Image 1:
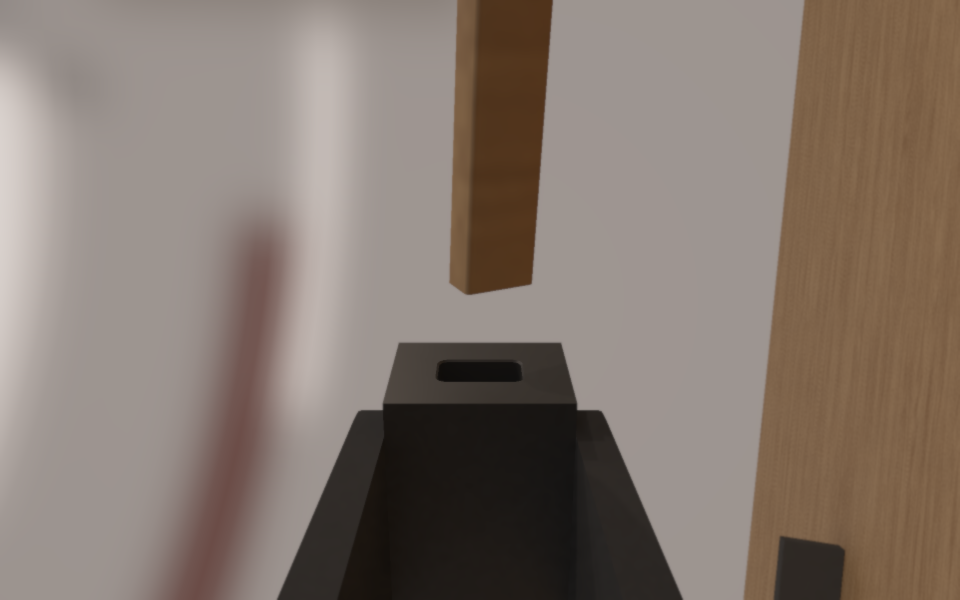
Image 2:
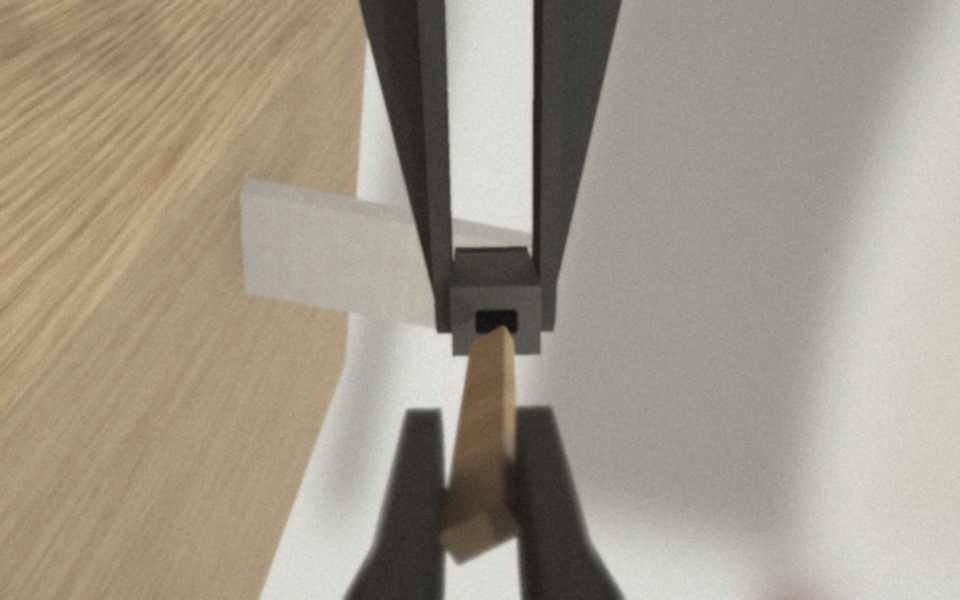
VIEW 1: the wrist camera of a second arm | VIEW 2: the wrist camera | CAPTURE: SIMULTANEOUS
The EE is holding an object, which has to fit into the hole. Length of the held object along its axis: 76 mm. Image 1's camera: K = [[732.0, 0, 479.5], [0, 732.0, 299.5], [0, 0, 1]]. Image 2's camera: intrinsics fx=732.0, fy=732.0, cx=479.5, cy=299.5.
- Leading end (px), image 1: (490, 282)
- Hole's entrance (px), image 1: (479, 370)
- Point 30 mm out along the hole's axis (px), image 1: (479, 102)
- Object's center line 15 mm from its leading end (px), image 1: (497, 150)
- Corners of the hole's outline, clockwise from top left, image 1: (439, 360), (520, 360), (523, 381), (436, 381)
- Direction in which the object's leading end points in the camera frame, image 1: [-0.04, 0.92, 0.38]
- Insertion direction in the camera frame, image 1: [0.00, 0.94, 0.34]
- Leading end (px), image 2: (492, 343)
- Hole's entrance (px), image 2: (496, 321)
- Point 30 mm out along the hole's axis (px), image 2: (501, 369)
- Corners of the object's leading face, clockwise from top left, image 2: (469, 344), (504, 325), (514, 343), (480, 362)
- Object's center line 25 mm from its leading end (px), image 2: (489, 382)
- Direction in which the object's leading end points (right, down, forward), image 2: [0.03, -0.22, 0.97]
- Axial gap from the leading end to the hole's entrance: 10.1 mm
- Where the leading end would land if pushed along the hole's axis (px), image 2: (490, 329)
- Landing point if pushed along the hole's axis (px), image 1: (490, 364)
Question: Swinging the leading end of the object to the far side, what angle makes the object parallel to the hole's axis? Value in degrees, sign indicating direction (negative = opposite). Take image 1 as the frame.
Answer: -3
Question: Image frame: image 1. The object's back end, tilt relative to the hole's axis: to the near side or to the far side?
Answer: Near side
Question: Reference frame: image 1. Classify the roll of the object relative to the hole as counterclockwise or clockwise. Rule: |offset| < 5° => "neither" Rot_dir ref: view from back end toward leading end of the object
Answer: Counterclockwise
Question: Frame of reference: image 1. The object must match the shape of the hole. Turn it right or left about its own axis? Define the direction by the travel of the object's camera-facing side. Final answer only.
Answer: Left
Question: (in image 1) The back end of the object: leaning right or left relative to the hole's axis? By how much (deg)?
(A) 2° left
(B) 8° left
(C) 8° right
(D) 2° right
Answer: D
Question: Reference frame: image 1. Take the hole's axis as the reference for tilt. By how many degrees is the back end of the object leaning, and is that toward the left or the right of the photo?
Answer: 2°, toward the right.
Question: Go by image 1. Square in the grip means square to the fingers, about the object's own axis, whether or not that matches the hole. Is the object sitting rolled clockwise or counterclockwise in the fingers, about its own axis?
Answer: Counterclockwise
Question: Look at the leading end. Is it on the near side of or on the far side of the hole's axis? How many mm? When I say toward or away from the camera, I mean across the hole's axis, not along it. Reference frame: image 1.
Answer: Far side, 1.8 mm
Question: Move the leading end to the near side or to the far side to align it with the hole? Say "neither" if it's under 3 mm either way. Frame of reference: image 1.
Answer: neither
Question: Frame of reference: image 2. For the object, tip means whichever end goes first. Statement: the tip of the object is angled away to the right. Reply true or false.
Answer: true
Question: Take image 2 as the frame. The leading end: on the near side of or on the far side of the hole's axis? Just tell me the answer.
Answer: Far side
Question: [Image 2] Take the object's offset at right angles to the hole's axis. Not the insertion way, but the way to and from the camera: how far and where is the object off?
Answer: 1.7 mm too far from the camera
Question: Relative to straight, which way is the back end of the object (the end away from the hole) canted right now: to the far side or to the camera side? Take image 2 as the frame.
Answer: Camera side
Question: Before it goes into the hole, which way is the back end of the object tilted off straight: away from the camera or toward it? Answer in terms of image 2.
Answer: The back end is tilted 3° toward the camera.
